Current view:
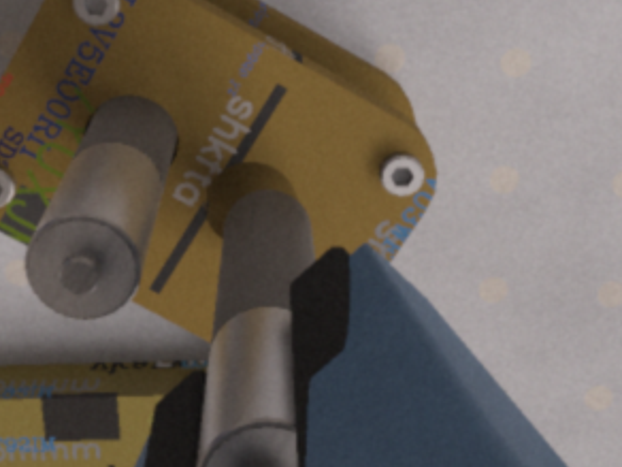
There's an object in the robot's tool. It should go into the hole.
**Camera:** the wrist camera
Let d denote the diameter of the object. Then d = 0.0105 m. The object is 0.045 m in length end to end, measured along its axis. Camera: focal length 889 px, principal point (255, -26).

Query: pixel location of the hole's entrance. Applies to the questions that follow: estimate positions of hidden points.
(250, 205)
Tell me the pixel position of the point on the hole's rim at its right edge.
(297, 206)
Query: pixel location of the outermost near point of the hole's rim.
(251, 161)
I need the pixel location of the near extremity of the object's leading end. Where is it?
(268, 189)
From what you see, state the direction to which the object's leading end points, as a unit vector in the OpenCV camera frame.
[0.01, -0.13, 0.99]
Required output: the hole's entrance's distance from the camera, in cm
11.2 cm
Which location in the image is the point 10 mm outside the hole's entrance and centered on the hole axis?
(249, 247)
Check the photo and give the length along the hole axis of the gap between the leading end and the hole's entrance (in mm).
2.2
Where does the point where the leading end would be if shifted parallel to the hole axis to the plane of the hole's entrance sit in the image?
(267, 221)
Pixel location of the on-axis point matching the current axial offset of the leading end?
(250, 214)
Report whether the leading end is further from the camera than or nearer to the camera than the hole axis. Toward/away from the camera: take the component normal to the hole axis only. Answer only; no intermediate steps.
Further
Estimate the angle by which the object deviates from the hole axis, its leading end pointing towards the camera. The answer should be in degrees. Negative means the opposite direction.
-5
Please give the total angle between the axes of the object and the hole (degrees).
5
